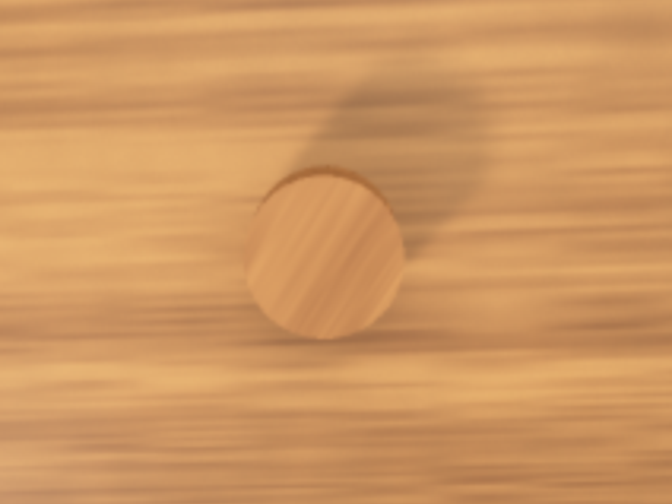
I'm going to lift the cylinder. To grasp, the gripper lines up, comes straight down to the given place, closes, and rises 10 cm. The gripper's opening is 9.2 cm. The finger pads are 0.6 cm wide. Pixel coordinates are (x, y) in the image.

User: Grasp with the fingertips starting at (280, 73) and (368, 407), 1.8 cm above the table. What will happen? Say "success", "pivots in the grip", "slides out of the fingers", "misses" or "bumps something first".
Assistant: success
